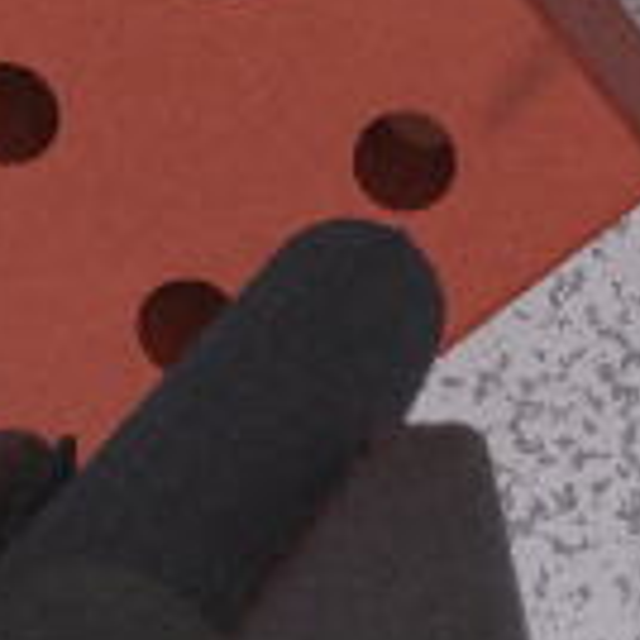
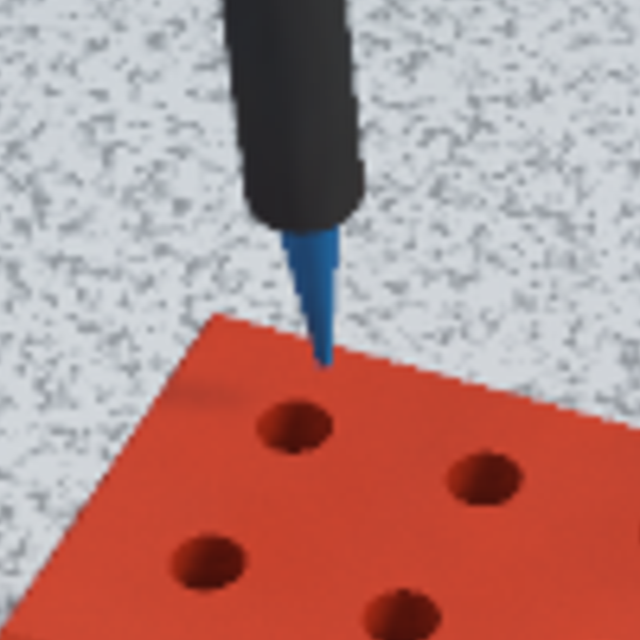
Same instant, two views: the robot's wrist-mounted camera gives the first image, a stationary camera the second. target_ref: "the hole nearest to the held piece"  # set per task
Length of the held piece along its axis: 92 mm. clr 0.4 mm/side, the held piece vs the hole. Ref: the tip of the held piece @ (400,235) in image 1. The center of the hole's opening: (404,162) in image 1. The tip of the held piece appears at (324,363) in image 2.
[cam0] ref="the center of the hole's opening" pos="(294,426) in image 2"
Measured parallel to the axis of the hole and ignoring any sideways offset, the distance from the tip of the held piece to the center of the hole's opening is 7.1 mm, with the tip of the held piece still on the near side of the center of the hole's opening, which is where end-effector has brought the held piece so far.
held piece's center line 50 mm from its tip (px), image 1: (281,417)
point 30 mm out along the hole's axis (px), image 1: (362,262)
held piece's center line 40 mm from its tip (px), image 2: (293,87)
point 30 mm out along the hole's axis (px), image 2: (280,215)
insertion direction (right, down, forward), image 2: [0.03, 0.69, 0.72]
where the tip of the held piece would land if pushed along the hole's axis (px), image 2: (327,411)
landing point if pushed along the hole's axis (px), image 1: (409,212)
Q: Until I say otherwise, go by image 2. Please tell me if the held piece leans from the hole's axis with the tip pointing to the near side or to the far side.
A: far side
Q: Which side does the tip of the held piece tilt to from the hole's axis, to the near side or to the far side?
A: far side
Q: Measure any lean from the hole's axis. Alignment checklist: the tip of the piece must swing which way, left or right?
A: left
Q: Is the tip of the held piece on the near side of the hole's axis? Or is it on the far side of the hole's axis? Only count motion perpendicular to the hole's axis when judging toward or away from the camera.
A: far side
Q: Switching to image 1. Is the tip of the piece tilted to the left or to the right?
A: The tip is tilted to the right.
